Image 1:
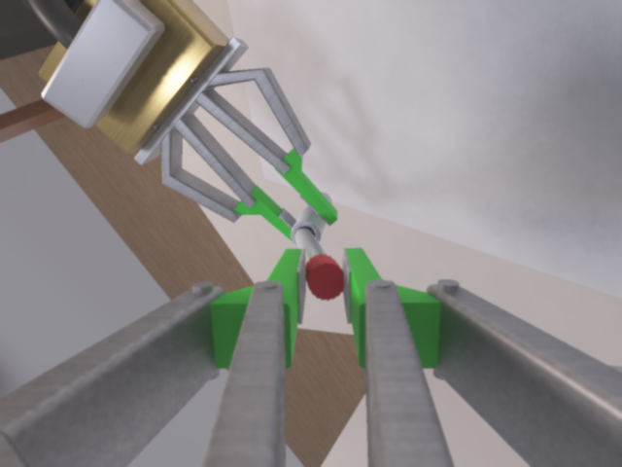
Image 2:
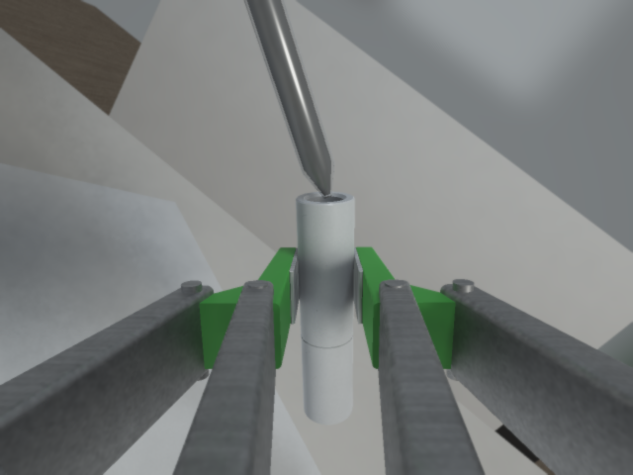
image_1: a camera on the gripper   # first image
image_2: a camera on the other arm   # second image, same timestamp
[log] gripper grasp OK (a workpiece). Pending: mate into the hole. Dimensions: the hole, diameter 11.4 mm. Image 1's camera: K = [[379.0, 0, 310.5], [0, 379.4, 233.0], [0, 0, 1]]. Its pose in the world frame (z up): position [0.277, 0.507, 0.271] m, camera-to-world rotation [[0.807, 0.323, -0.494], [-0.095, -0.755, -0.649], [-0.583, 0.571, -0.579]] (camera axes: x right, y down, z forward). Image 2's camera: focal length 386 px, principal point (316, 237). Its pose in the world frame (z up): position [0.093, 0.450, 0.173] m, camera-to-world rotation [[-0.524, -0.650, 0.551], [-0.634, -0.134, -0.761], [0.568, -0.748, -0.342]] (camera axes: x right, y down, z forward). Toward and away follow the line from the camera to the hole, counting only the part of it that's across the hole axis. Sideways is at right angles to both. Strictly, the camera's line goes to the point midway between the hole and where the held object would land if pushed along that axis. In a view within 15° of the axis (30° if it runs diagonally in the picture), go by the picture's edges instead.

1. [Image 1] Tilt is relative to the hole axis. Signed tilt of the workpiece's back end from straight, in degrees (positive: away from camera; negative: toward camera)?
-15°

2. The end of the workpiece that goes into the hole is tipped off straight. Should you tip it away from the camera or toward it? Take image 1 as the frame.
toward

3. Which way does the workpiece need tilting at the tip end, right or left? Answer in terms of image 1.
Right
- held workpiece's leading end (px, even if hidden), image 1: (302, 234)
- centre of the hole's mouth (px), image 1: (305, 235)
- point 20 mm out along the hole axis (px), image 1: (300, 247)
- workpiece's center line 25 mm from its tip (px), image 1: (306, 241)
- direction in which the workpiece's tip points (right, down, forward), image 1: [-0.10, -0.14, 0.98]
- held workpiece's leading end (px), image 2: (327, 196)
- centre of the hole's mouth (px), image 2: (325, 197)
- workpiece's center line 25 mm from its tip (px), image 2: (300, 114)
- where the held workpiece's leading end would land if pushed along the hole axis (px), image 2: (327, 198)
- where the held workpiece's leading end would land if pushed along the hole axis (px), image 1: (302, 234)

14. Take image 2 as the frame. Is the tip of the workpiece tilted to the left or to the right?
The tip is tilted to the right.

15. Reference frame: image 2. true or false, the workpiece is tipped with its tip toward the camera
true

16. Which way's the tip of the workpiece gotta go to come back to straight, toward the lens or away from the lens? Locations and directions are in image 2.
Away

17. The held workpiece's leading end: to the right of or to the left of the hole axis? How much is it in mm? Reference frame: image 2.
1 mm right

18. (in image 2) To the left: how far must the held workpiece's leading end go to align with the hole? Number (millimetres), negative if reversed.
1
